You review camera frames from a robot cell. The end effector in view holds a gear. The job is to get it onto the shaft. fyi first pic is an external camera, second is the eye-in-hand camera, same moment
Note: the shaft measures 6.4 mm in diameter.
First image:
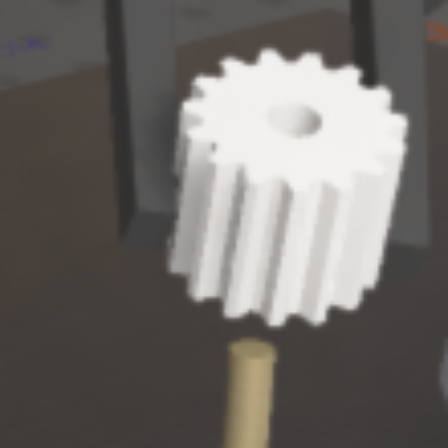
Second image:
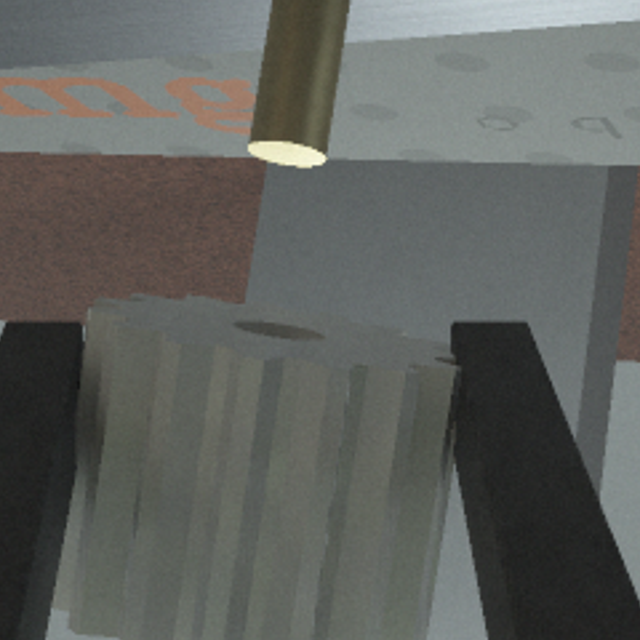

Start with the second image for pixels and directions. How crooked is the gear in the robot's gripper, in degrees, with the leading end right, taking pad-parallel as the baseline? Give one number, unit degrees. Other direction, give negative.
8

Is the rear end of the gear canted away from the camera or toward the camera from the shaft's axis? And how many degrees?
20° away
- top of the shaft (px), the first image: x=252, y=349
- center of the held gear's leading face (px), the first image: x=270, y=253
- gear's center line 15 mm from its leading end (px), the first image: x=285, y=170
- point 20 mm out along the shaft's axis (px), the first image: x=262, y=216
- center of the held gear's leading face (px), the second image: x=279, y=330
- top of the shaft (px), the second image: x=286, y=153
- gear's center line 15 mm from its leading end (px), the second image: x=252, y=514
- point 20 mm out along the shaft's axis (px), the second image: x=248, y=396
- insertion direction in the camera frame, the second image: [0.15, -0.96, 0.22]
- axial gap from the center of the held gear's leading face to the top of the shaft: 14.4 mm
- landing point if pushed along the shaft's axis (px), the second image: x=306, y=156
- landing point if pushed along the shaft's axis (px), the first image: x=263, y=348
